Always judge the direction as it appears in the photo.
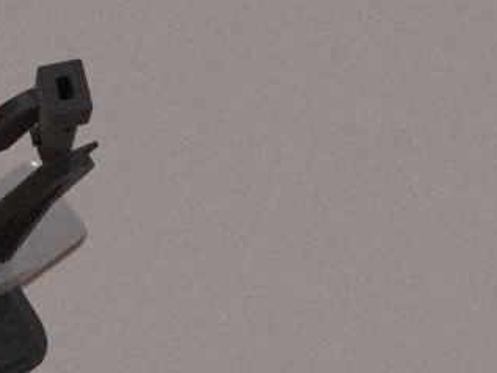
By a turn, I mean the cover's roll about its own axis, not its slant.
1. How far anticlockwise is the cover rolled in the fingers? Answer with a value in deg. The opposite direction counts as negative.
-18
